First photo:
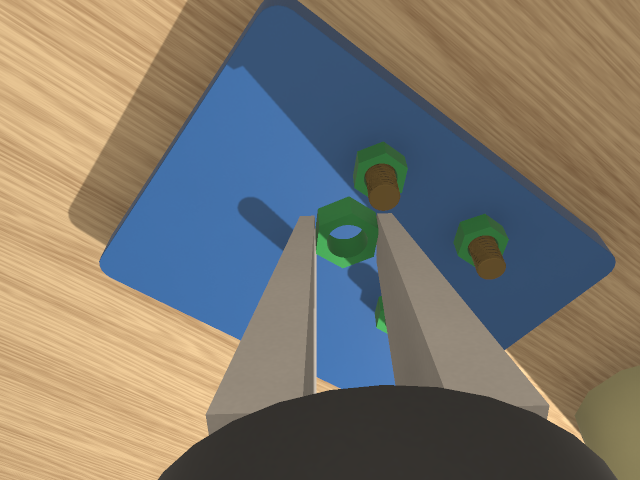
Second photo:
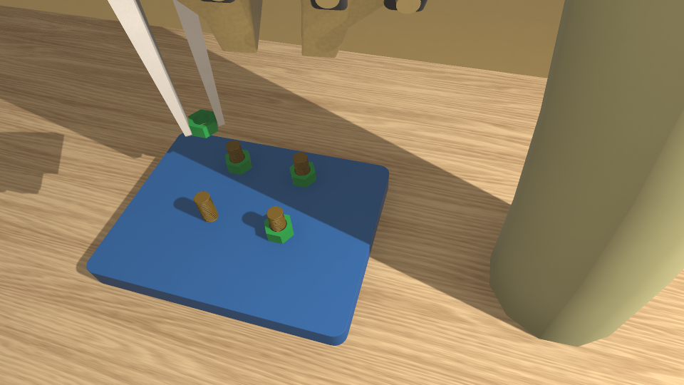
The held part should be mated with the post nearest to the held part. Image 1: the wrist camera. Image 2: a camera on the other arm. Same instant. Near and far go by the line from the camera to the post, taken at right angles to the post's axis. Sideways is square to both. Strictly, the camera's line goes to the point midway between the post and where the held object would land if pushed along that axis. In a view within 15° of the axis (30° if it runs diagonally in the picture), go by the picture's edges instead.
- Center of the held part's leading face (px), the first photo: (344, 223)
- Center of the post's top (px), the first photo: (384, 198)
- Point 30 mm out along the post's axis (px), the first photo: (396, 259)
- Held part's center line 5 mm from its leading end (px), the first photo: (346, 234)
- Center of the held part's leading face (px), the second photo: (205, 128)
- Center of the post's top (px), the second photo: (232, 145)
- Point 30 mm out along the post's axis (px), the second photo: (221, 110)
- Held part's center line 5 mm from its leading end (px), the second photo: (203, 122)
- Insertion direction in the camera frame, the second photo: [0.04, 0.62, 0.78]
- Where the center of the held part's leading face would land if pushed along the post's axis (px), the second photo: (212, 147)
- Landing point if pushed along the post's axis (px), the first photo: (342, 191)
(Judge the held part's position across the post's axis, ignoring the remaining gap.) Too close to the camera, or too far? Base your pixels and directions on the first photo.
Too close.
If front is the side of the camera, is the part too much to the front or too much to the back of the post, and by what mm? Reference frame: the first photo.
Too much to the front, 4.8 mm.
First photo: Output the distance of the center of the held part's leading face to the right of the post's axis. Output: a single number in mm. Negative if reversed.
-12.6
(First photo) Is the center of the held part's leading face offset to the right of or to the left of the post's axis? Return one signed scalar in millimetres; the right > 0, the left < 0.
-12.6
